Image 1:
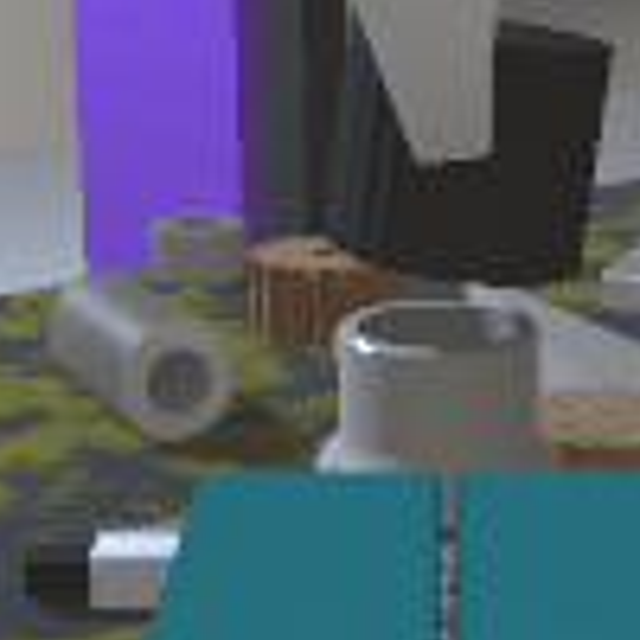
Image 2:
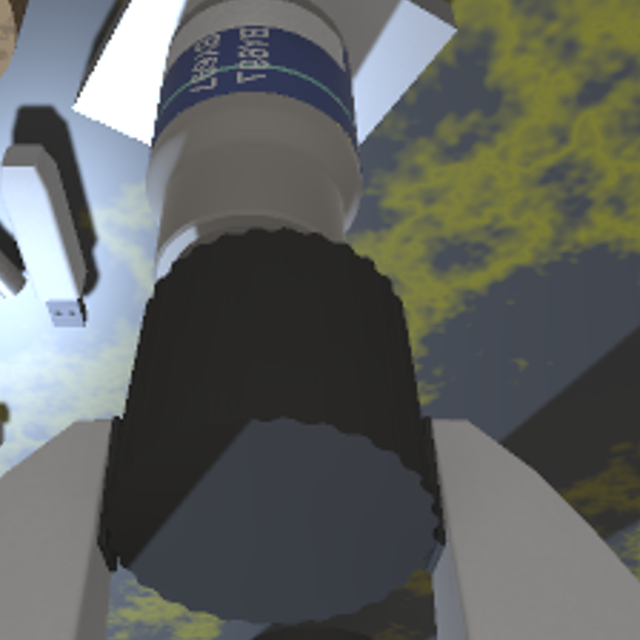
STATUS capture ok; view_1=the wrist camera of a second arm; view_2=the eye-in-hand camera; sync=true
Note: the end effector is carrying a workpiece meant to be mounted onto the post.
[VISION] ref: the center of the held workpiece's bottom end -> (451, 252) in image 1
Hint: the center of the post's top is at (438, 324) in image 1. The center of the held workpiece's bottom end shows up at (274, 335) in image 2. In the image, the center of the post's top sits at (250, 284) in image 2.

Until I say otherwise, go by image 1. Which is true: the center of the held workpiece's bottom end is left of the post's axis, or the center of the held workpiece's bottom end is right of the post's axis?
Right
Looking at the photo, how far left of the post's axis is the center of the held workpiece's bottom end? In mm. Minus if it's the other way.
-2.0
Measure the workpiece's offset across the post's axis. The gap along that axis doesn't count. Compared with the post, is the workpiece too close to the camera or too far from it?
Too close
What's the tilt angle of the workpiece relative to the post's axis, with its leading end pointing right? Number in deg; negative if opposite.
-8
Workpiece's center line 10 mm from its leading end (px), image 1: (461, 182)
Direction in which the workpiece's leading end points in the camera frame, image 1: [-0.13, 0.97, 0.18]
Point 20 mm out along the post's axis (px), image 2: (246, 395)
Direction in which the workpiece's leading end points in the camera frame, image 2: [0.02, -0.60, 0.80]
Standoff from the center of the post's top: 11.5 mm
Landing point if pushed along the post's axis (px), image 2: (275, 274)
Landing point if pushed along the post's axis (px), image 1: (452, 331)
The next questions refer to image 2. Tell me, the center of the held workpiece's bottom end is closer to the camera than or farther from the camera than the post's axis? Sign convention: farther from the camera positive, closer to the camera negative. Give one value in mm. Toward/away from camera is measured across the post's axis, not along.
-2.2
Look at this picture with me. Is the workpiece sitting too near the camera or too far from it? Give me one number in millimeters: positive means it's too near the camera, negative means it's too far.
+2.2 mm
